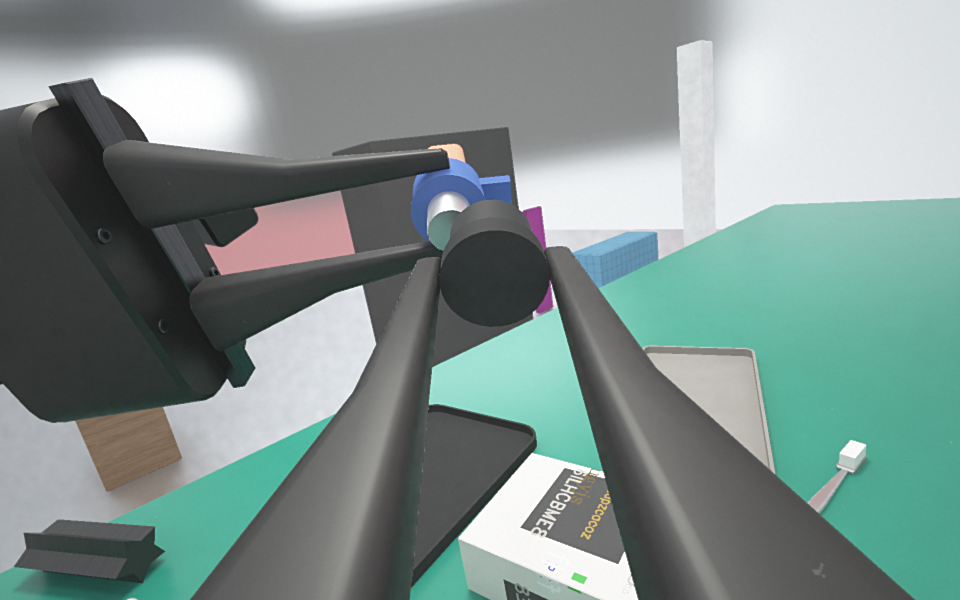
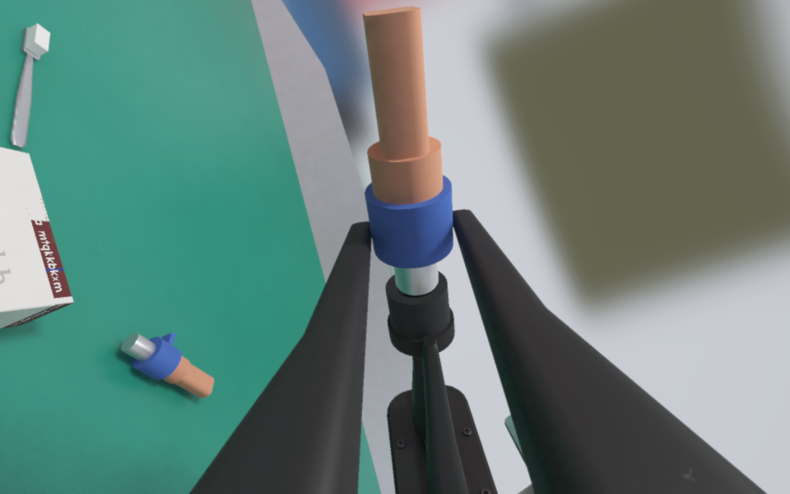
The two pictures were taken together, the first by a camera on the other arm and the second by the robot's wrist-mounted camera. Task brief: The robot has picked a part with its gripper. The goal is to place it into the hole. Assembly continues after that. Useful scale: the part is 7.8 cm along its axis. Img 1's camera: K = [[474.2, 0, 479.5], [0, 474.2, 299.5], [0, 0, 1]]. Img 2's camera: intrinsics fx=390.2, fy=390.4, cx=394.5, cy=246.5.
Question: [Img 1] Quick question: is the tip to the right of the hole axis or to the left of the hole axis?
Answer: Left
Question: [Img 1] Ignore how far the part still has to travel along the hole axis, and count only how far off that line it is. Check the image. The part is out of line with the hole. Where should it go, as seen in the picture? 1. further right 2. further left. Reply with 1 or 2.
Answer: 1
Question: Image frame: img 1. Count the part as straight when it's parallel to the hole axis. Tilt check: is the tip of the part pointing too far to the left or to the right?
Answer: right
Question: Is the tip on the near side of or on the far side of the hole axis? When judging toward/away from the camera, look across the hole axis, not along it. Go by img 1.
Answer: Far side
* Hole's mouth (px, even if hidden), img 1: x=491, y=239
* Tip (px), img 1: x=450, y=231
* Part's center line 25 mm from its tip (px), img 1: x=448, y=201
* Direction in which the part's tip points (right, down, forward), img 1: [0.08, 0.53, -0.84]
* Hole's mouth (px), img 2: x=416, y=284
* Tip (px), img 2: x=417, y=281
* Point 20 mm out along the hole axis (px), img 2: x=410, y=238
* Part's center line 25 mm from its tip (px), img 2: x=410, y=217
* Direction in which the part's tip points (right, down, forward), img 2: [0.11, 0.82, 0.56]
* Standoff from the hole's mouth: 9.7 mm
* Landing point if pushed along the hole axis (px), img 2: x=419, y=304
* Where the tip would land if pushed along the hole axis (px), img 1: x=449, y=245
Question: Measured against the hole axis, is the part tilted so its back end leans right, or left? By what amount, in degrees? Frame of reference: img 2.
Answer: 1 deg right
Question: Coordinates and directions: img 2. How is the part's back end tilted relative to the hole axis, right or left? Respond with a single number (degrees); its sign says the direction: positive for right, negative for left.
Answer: 1
